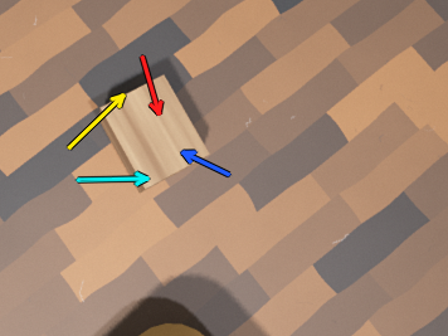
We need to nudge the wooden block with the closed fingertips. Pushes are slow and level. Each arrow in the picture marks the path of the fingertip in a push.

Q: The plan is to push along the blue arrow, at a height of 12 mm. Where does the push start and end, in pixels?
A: From (228, 174) to (183, 152)

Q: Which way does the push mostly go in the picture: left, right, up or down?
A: left

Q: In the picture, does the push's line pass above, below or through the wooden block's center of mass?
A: Through it

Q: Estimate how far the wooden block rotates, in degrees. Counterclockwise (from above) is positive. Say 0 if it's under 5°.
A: 0
